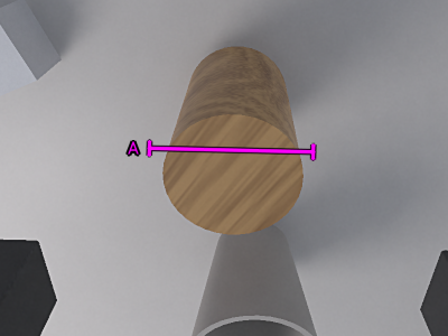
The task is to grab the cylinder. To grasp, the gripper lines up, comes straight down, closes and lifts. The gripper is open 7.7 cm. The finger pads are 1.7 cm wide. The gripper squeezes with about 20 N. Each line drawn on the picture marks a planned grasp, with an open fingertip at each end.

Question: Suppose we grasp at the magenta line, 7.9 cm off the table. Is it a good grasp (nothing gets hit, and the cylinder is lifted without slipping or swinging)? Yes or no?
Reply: Yes
